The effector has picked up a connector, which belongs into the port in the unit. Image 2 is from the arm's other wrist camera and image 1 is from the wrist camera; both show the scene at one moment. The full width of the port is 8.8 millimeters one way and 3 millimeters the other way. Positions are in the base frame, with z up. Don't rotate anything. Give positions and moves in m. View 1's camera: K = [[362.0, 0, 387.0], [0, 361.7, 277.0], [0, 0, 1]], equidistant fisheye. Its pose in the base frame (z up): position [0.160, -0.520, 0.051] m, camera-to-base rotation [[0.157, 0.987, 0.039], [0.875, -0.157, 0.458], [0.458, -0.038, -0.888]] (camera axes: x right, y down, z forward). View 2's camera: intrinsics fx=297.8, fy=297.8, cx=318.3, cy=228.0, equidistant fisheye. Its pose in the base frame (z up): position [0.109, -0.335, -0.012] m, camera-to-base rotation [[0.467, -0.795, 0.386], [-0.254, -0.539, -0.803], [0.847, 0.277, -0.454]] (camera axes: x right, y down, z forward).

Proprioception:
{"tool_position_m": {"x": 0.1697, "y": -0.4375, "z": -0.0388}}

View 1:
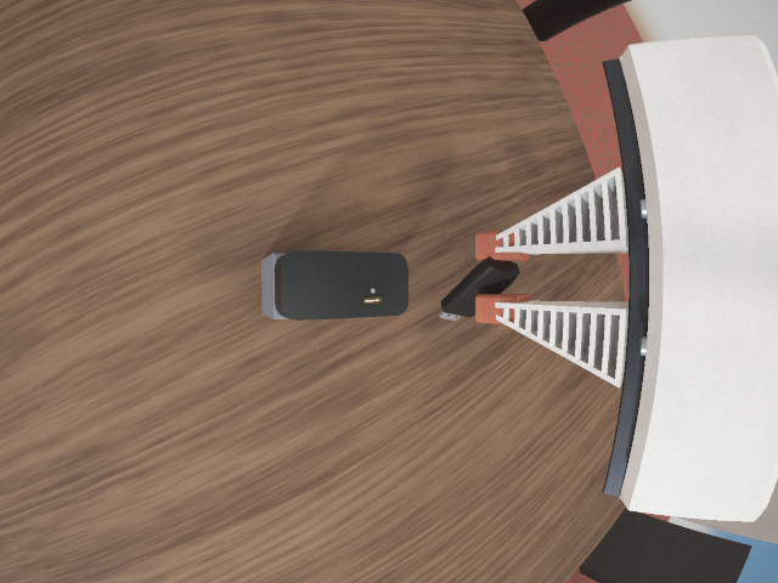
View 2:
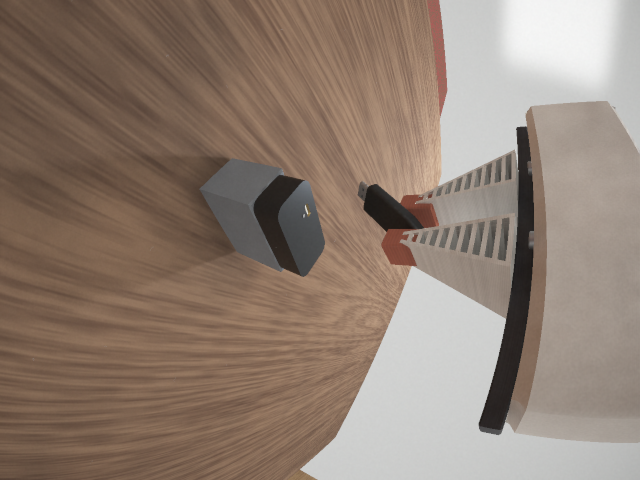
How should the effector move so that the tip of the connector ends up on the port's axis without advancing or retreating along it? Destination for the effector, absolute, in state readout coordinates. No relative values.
{"x": 0.1604, "y": -0.4548, "z": -0.0388}
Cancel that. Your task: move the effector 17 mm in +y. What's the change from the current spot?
{"x": 0.0000, "y": 0.0170, "z": 0.0000}
